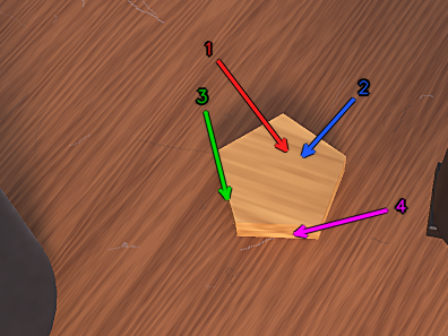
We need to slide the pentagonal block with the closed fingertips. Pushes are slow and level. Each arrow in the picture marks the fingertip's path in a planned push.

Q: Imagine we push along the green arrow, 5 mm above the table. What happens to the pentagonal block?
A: It slides, and turns counterclockwise by about 50° (seen from above).
